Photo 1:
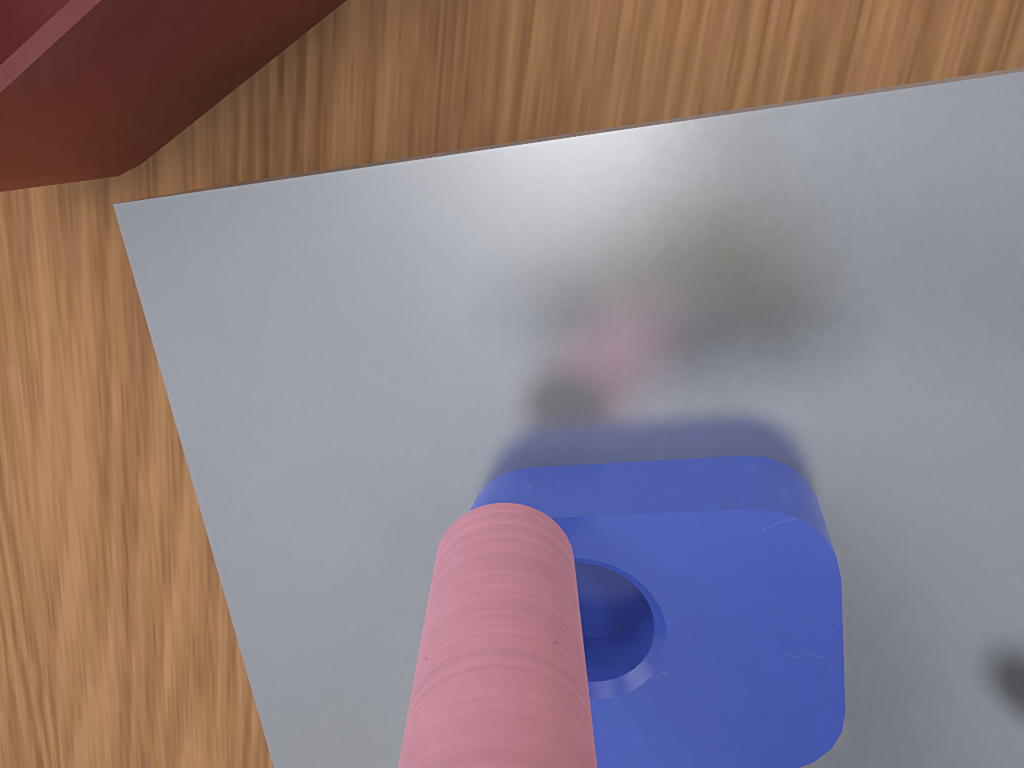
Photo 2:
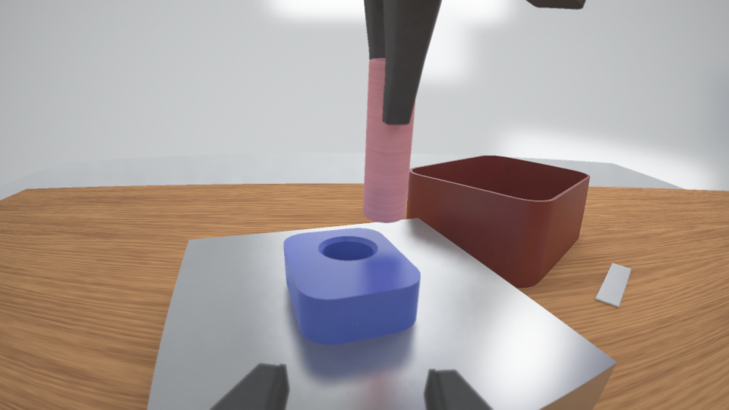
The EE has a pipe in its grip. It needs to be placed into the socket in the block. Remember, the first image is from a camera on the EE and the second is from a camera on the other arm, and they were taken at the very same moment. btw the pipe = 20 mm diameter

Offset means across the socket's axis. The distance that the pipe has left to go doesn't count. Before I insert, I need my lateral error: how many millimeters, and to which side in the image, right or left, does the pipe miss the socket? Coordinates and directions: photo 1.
14.2 mm, left

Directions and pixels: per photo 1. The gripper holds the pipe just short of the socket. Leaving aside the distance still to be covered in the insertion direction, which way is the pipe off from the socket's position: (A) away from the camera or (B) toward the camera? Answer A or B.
B

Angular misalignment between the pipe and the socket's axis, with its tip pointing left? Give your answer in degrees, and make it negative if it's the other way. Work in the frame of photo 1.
+11

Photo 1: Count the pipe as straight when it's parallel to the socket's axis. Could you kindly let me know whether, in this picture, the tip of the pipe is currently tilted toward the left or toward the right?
The tip is tilted toward the left.
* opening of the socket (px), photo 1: [583, 631]
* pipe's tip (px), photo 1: [505, 564]
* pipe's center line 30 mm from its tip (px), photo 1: [500, 710]
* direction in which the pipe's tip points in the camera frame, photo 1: [0.00, -0.34, 0.94]
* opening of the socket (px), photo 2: [348, 247]
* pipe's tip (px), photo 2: [384, 212]
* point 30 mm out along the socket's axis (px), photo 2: [348, 182]
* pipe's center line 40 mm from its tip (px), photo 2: [389, 130]
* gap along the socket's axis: 1.23 cm
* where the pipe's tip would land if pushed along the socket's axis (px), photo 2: [383, 236]
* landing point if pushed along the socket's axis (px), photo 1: [520, 524]
